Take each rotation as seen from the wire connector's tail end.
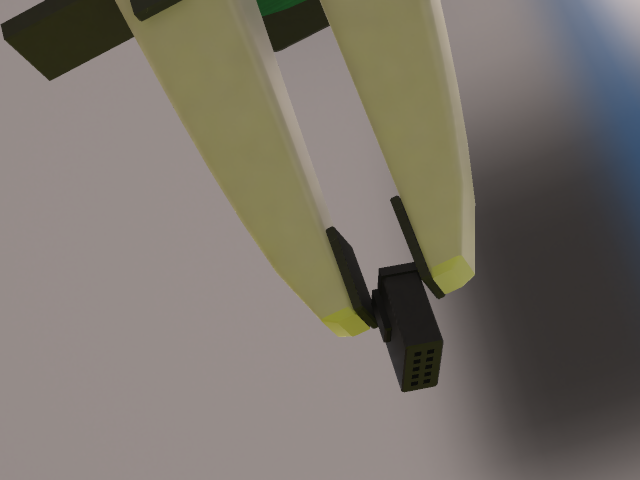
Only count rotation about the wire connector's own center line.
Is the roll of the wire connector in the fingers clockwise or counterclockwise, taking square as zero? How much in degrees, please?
25° counterclockwise
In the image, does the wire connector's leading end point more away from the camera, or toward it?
Toward
